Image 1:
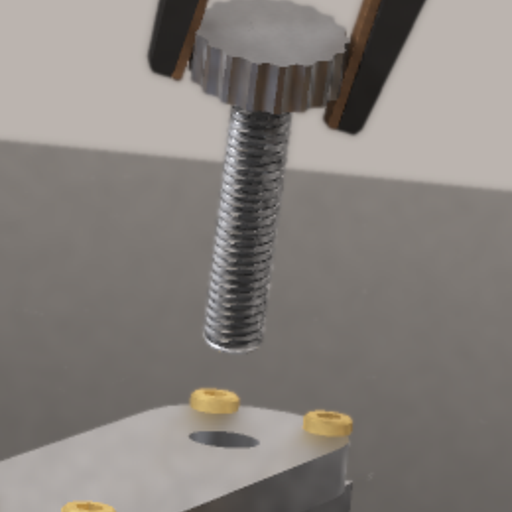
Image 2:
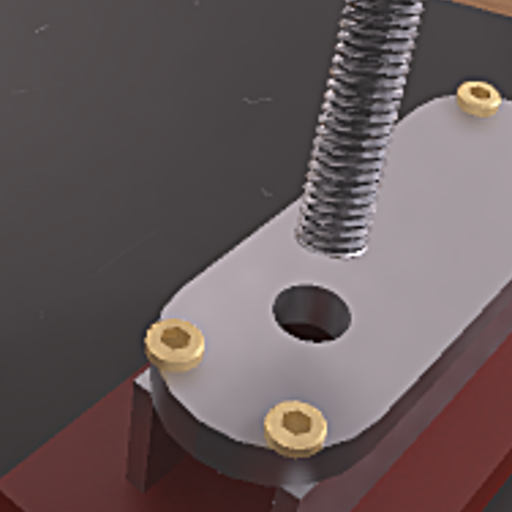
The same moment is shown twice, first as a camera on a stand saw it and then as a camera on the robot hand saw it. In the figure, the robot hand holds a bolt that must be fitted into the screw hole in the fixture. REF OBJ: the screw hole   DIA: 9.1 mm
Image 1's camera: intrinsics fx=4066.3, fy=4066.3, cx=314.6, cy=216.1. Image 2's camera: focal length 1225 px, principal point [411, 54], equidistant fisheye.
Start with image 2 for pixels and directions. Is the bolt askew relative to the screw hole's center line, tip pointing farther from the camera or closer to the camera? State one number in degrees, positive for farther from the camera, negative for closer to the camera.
-19
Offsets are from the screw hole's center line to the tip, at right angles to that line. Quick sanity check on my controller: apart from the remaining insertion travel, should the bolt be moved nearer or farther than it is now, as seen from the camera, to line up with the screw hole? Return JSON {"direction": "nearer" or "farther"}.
{"direction": "farther"}
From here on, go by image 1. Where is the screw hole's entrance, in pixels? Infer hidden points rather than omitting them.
[224, 439]
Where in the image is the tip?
[232, 339]
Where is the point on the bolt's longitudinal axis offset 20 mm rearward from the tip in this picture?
[250, 201]
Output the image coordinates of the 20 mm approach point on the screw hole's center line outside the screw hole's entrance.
[239, 285]
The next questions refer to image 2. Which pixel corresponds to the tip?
[330, 243]
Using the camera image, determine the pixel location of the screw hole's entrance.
[311, 313]
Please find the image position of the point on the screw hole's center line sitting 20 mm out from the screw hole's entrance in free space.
[343, 181]
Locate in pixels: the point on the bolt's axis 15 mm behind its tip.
[359, 112]
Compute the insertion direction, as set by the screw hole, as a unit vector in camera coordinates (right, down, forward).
[-0.21, 0.81, 0.54]
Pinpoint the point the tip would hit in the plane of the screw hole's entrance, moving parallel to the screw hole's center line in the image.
[310, 323]
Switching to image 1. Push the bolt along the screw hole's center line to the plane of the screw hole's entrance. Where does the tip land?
[222, 436]
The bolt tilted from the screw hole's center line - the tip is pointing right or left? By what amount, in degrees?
1° left
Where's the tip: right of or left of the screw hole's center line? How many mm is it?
0.2 mm left
